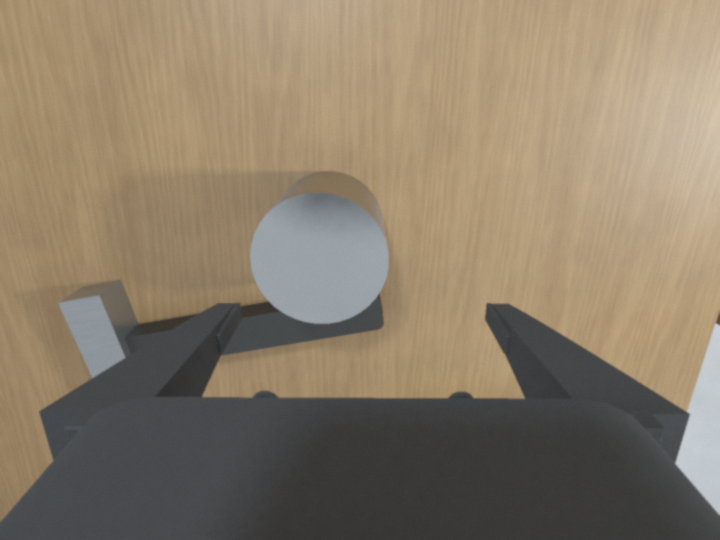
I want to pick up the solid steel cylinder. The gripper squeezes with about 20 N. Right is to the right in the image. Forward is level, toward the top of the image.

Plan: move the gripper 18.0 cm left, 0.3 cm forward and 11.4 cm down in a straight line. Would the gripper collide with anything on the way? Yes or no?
No
